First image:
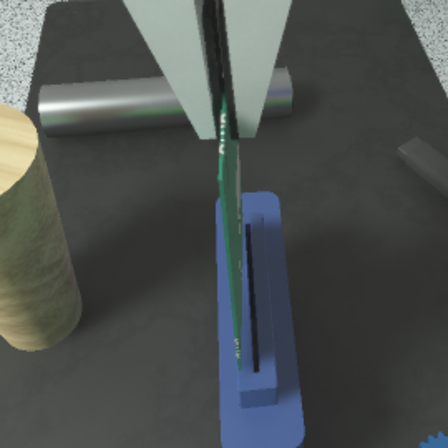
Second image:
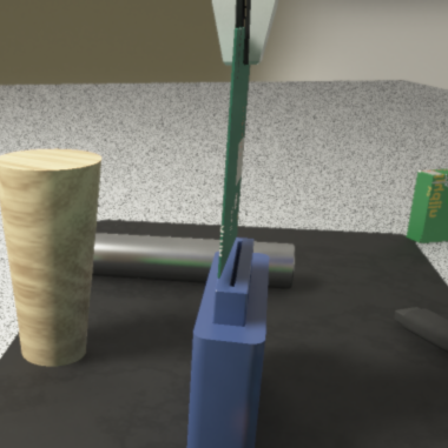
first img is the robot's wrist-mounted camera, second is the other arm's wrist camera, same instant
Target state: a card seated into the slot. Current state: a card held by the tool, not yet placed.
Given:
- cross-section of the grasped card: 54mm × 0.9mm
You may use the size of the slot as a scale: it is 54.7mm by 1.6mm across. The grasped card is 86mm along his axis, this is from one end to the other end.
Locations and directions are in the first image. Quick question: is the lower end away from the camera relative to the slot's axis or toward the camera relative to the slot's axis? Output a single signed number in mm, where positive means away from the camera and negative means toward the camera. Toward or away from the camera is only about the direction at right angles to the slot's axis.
-0.7
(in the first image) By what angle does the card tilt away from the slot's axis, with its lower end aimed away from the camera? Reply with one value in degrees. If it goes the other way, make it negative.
0
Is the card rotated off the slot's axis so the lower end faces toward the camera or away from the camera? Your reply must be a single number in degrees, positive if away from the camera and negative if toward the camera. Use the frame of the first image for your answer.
0
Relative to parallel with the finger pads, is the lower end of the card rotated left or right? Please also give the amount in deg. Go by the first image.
Left, 1°
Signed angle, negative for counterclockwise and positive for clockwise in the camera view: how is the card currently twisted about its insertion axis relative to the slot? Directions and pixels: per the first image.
3°
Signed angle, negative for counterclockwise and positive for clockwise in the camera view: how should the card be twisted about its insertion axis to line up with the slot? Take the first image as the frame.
-3°
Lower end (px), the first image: (240, 289)
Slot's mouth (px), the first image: (251, 291)
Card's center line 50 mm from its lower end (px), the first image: (233, 190)
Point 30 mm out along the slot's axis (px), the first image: (248, 237)
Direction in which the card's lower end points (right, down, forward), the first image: [-0.03, 0.69, 0.72]
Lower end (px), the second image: (228, 255)
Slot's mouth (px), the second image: (236, 261)
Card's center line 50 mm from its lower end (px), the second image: (237, 129)
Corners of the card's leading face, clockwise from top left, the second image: (234, 236), (236, 236), (220, 277), (217, 277)
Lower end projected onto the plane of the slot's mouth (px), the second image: (227, 261)
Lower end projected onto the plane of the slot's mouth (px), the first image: (241, 293)
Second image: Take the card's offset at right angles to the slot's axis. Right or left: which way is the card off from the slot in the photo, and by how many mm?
Left, 3.4 mm
